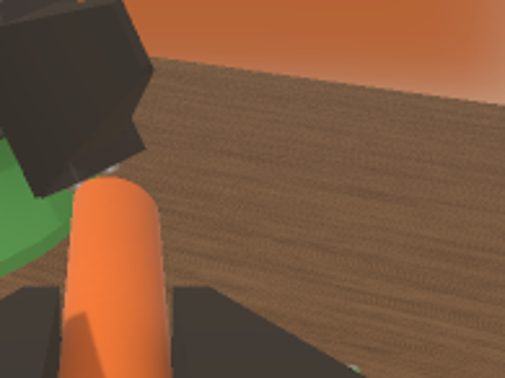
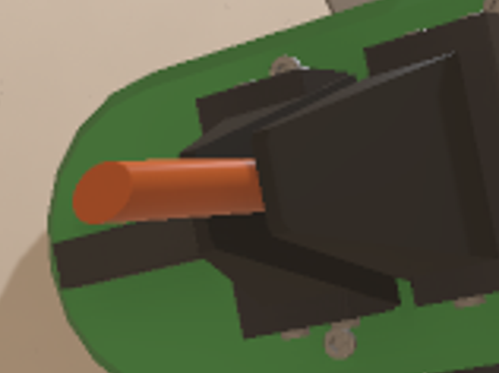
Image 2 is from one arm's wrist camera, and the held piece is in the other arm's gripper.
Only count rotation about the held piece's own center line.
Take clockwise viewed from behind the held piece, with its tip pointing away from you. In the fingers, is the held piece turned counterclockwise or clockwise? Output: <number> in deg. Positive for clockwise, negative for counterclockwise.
22

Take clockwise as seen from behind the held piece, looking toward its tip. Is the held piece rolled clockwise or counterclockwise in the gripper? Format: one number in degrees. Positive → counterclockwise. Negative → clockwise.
-22

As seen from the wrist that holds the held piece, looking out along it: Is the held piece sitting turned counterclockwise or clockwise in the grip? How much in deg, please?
clockwise, 22°

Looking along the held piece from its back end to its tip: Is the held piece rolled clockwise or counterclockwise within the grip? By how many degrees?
clockwise, 22°
